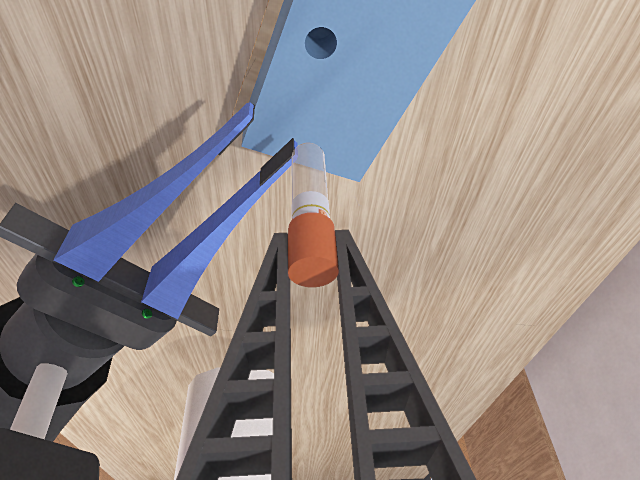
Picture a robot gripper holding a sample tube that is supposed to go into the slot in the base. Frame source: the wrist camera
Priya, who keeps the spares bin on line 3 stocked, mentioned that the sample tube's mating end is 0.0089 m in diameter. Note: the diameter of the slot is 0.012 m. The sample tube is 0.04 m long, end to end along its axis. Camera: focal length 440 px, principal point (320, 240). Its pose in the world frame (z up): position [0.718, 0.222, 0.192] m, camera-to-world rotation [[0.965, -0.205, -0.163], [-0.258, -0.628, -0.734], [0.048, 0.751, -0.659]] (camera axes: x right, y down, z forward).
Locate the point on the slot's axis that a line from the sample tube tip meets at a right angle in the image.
(333, 155)
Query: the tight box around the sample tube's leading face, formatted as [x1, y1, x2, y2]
[293, 142, 322, 166]
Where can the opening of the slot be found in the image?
(320, 43)
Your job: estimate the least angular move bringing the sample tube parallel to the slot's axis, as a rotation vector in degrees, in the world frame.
[0, 0, 0]
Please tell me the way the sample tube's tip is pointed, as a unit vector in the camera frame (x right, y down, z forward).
[-0.05, -0.75, 0.66]
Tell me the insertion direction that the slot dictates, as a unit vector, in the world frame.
[0.00, 0.00, -1.00]
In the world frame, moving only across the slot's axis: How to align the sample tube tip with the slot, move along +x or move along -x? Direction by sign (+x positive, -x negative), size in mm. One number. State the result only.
6
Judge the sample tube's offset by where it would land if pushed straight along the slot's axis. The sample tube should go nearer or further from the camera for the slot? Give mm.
Further, 1 mm.
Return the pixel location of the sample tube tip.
(308, 154)
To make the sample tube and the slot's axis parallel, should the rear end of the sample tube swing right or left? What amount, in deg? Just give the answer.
0°
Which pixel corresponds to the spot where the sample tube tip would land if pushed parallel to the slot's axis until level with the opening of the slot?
(302, 42)
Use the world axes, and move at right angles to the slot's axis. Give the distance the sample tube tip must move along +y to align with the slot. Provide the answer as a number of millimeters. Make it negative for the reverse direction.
-2
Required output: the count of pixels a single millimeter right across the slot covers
2.7
